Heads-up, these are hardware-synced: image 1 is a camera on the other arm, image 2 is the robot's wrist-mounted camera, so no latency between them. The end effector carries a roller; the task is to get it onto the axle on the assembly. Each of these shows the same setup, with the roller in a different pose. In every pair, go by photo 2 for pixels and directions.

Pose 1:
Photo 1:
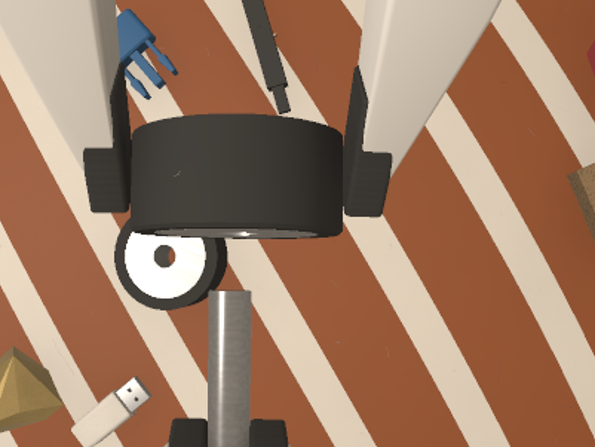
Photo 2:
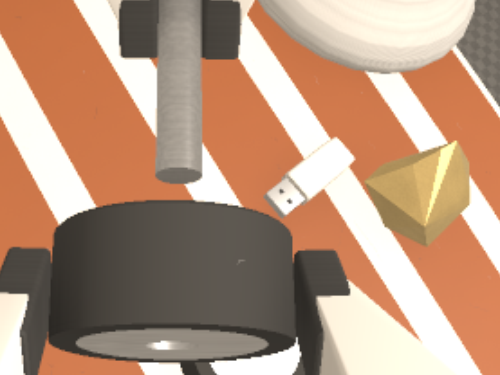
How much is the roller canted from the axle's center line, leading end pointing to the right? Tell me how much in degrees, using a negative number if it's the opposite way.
0
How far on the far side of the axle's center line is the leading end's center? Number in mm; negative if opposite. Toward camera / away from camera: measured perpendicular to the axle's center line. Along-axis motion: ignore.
+1.3
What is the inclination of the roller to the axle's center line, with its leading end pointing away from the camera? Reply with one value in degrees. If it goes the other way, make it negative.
0
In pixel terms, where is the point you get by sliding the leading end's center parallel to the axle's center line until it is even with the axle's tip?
(173, 178)
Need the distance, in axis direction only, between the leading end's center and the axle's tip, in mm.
12.3 mm

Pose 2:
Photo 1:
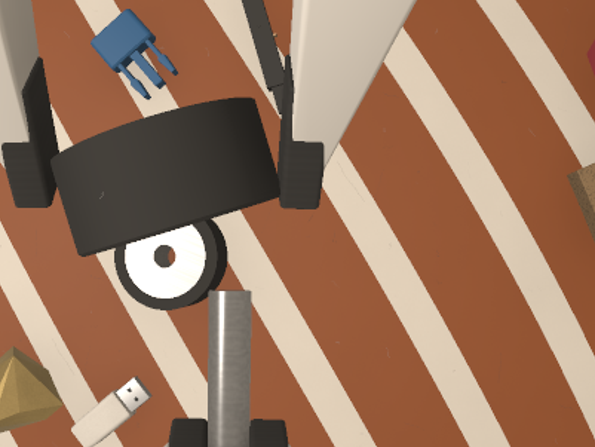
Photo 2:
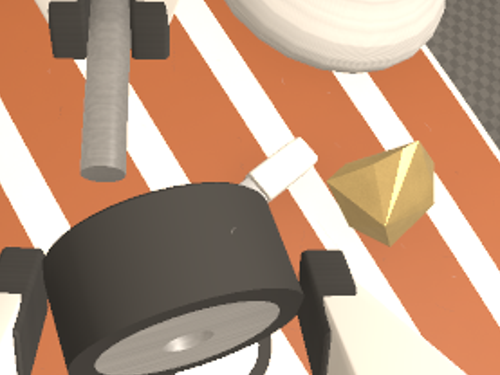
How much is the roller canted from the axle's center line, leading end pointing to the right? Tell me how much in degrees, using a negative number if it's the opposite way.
-17
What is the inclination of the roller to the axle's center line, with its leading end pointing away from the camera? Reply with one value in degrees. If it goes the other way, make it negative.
+7
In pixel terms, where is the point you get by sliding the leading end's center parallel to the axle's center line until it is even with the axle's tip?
(156, 174)
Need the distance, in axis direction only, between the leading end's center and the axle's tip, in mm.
13.8 mm

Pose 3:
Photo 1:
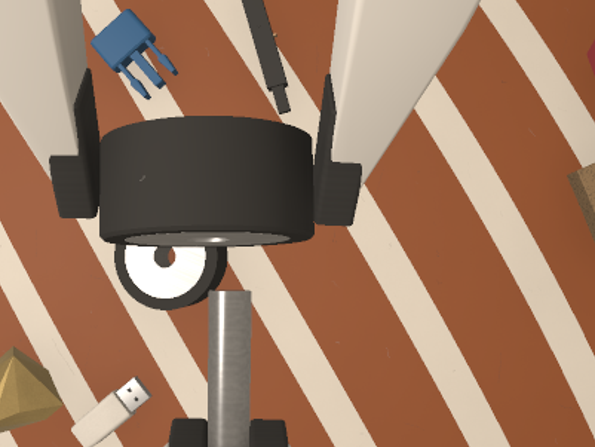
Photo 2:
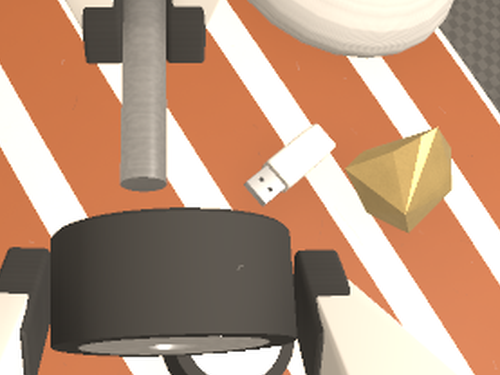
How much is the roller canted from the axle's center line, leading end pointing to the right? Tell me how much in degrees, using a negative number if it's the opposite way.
-1
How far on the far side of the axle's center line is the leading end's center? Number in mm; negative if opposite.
-0.4
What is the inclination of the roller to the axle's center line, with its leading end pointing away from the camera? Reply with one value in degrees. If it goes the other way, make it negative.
-2
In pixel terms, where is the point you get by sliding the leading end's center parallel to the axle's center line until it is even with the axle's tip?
(169, 183)
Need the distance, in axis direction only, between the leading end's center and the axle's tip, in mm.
10.8 mm

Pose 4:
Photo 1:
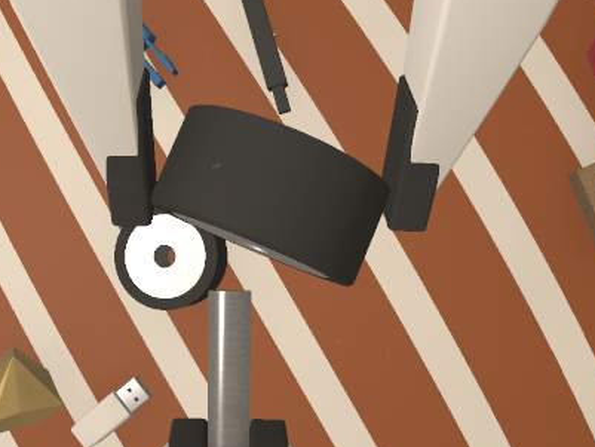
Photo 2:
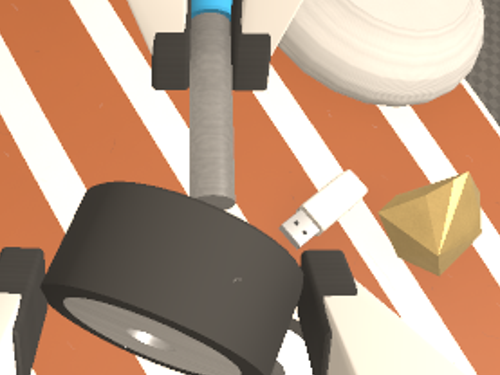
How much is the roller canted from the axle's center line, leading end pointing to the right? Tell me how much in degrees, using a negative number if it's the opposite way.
+22
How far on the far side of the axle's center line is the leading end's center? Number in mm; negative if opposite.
-4.4
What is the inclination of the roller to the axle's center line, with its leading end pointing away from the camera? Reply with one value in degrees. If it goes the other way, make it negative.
+1
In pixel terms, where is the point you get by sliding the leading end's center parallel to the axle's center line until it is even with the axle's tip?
(193, 195)
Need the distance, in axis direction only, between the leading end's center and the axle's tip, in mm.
9.6 mm
